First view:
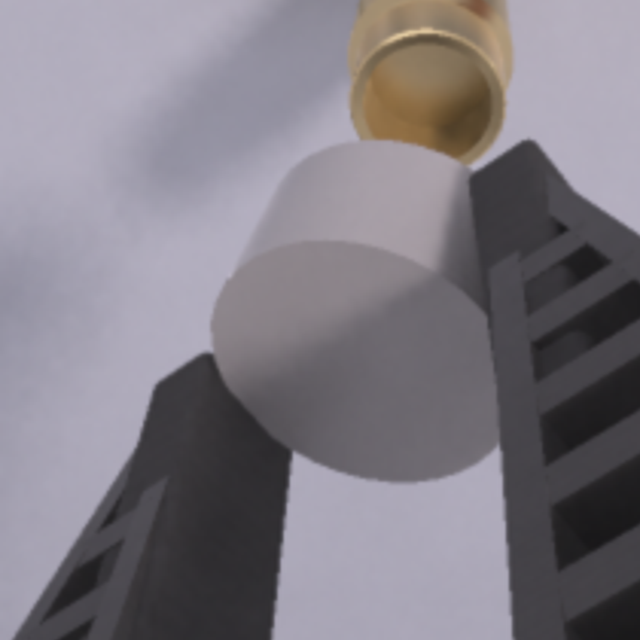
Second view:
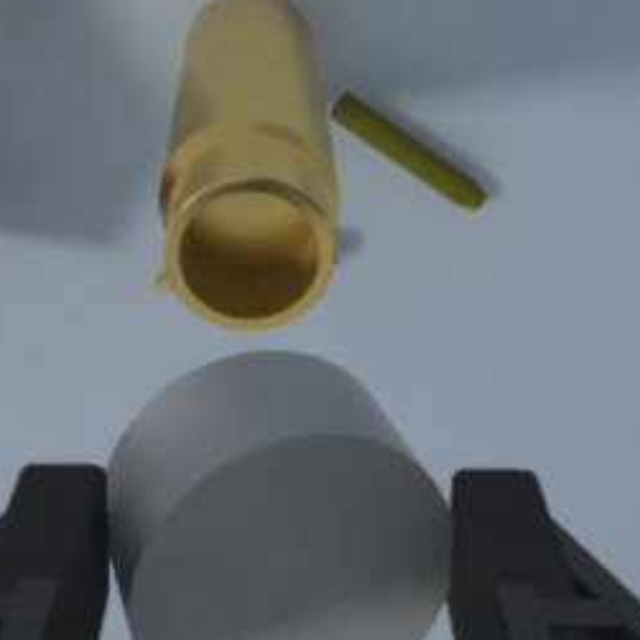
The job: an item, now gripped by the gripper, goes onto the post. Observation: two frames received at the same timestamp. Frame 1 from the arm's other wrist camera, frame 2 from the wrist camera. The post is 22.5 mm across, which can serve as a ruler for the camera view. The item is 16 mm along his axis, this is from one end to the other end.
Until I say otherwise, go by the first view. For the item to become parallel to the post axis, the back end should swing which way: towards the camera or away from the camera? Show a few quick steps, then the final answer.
Leading end at [399, 255]
10 mm back along its center line: [374, 324]
If it were straight, that would be at [394, 310]
The difference has a component of 18.3 px away from the camera
At about 9.17 px/mm, that's 18.3 / 9.17 = 2.0 mm
Its back end leans asin(2.0 / 10) = 12° that way, so its leading end points towards the camera
Final answer: Towards
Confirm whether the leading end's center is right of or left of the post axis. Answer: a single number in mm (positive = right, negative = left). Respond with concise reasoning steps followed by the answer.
Leading end at [399, 255], post at [427, 105]
Gap along the axis ≈ 44.9 mm
Pushed straight on, it lands at [414, 91]
Its miss has a component of 14.2 px left
Scale that way ≈ 7.05 px/mm
Offset = 14.2 / 7.05 = 2.0 mm
Final answer: -2.0
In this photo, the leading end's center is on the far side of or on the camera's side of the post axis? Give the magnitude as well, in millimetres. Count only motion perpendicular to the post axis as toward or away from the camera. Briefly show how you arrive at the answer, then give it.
The first view: leading end at [399, 255], post at [427, 105]
The second view: leading end at [250, 485], post at [249, 256]
Let g be the gap along the axis, d the offset away from the first view's camera, and s the offset to the right in the first view
s ≈ -2.0 mm
In the first view it looks 15.7 mm out along the axis: 0.39 g + 0.92 d + 0.01 s = 15.7
In the second view it looks 22.2 mm out along the axis: 0.44 g - 0.69 d - 0.58 s = 22.2
Solving: g = 44.8 mm, d = -1.9 mm
Final answer: Camera's side, 1.9 mm
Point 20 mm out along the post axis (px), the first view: [423, 168]
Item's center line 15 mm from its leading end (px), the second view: [296, 581]
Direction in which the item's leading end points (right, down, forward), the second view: [-0.29, -0.29, 0.91]
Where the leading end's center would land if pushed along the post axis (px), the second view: [251, 276]
